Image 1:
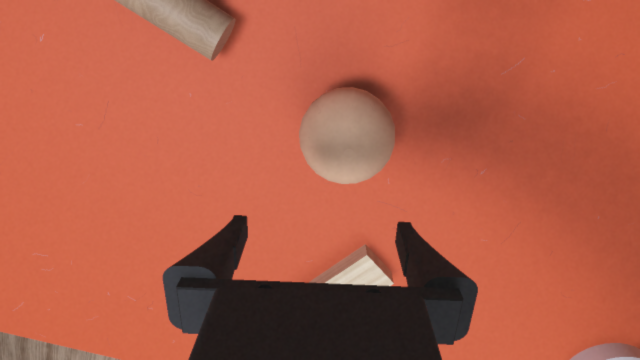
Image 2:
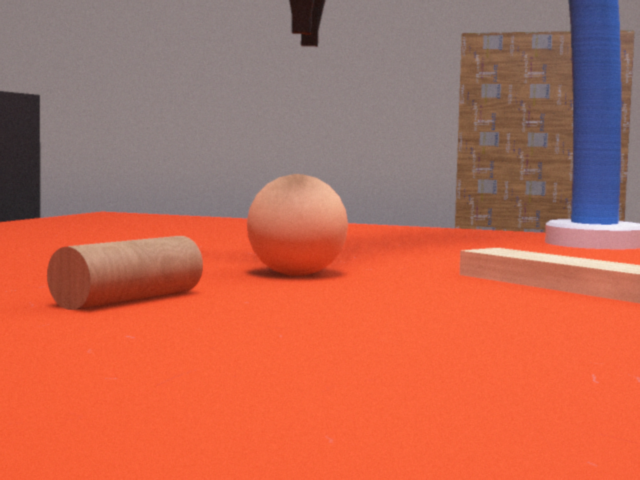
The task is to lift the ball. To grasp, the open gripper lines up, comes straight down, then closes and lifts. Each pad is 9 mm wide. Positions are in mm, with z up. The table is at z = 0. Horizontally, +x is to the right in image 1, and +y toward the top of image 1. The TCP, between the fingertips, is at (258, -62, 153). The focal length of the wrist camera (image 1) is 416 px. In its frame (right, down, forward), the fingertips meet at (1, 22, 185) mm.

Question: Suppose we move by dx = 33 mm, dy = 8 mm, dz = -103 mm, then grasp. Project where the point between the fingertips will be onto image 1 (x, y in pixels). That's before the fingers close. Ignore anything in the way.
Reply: (375, 138)

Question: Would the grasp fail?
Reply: Yes

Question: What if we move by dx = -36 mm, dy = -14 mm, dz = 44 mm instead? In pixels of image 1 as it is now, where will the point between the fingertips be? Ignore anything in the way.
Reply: (220, 324)

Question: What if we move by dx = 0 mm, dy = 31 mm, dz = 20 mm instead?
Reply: (320, 184)

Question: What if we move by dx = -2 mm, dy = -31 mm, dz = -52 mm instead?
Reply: (320, 228)

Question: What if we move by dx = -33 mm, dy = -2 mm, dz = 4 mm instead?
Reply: (246, 236)

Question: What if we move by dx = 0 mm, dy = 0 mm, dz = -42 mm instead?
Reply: (323, 188)

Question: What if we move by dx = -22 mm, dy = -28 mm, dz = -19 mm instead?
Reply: (279, 255)

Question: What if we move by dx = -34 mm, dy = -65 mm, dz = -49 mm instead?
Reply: (268, 278)
